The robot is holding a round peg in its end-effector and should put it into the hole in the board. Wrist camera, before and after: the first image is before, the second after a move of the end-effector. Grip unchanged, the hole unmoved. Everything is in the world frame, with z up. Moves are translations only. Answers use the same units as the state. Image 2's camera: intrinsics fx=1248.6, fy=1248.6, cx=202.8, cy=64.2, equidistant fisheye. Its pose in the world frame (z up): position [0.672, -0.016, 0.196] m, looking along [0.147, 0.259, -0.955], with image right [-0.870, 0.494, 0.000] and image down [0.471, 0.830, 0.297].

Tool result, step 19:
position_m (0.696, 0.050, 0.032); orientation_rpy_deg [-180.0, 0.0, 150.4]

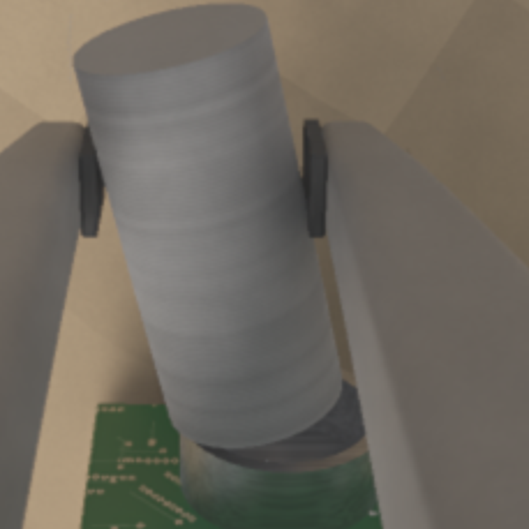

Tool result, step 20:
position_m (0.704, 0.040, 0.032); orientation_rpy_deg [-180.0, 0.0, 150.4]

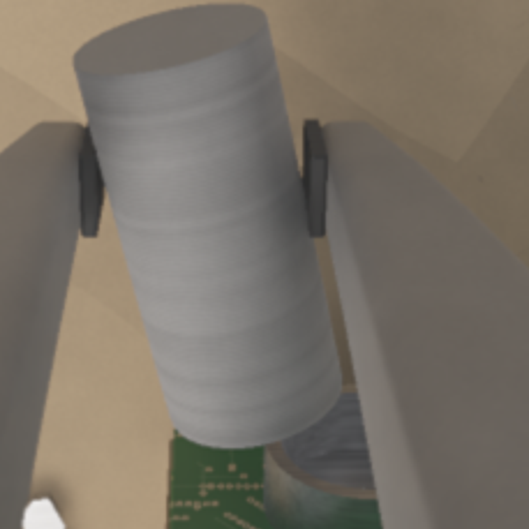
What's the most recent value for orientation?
[-180.0, 0.0, 150.4]
